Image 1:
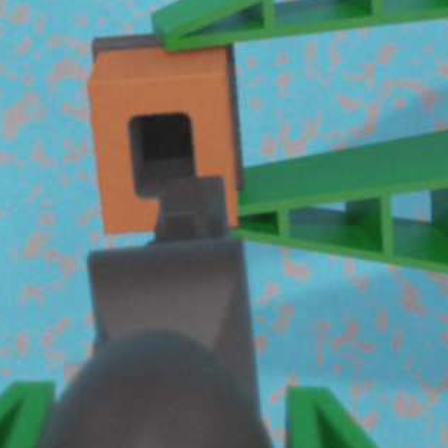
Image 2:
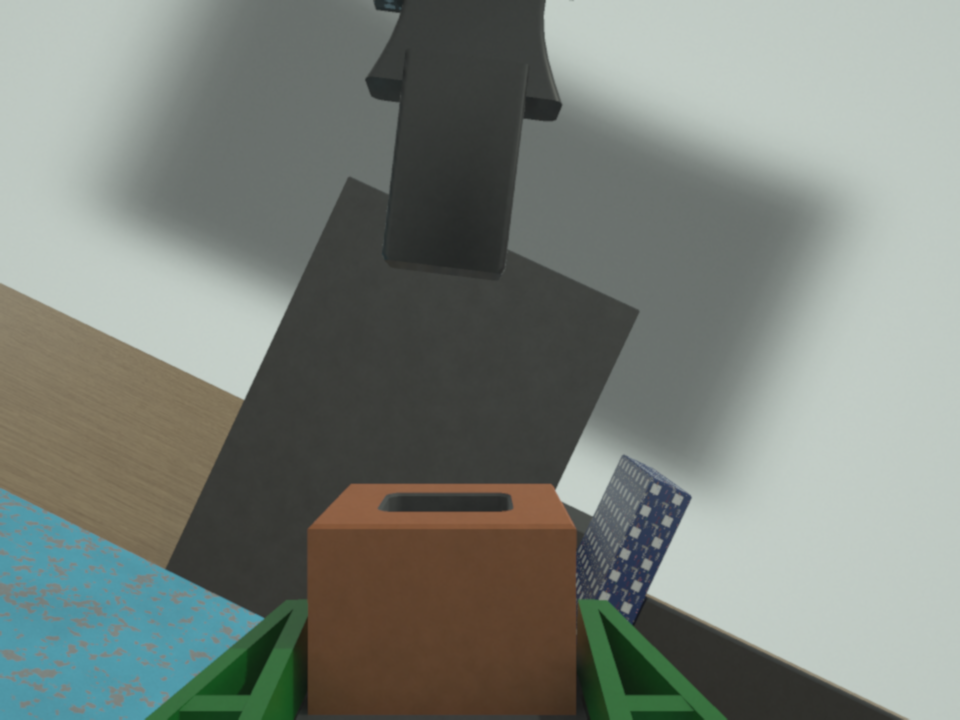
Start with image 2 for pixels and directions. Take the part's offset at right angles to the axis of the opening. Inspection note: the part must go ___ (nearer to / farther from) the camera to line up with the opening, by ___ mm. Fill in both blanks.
Farther from, 6.5 mm
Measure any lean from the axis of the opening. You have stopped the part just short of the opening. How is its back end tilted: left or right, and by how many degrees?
Right, 7°
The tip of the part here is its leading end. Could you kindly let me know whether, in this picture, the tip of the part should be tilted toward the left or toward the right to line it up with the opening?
The tip should be tilted toward the right.
